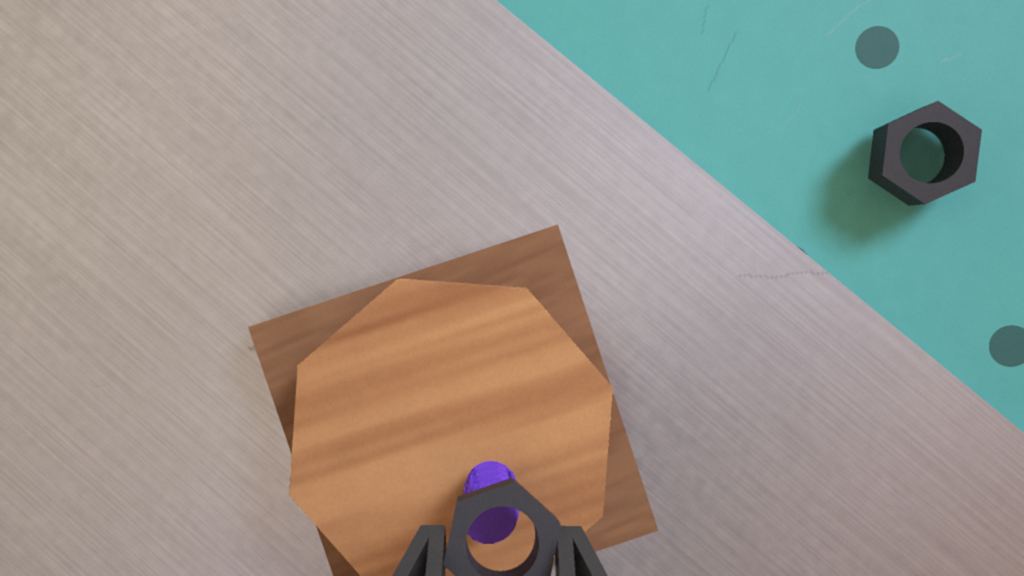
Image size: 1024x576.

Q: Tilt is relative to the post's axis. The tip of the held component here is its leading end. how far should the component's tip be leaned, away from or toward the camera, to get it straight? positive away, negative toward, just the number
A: -10.0°

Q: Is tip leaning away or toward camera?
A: away

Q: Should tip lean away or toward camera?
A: toward

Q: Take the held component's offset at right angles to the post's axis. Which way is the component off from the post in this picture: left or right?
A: right

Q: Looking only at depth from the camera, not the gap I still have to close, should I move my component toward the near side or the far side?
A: Toward the near side.

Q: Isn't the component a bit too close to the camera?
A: No
